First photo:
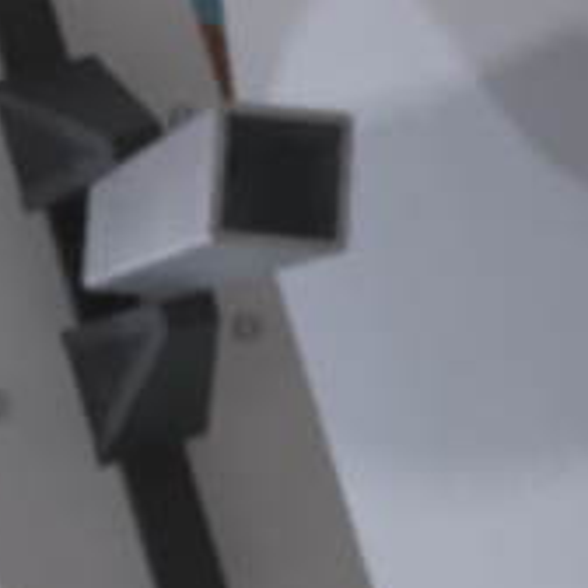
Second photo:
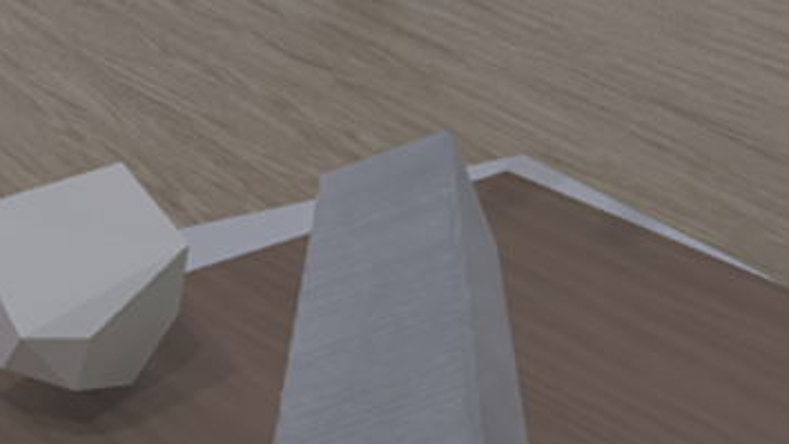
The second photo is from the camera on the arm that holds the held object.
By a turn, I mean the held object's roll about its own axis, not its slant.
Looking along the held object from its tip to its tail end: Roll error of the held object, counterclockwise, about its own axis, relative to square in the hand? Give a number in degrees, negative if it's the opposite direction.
-21
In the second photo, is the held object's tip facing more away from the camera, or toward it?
Away
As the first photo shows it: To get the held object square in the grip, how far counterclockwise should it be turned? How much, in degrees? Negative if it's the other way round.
21
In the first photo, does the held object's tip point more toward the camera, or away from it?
Toward
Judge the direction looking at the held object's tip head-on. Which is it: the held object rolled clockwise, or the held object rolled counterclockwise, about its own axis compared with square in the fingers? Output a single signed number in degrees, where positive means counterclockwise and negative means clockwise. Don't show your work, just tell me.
-21
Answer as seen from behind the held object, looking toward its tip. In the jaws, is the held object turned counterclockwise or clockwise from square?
Counterclockwise
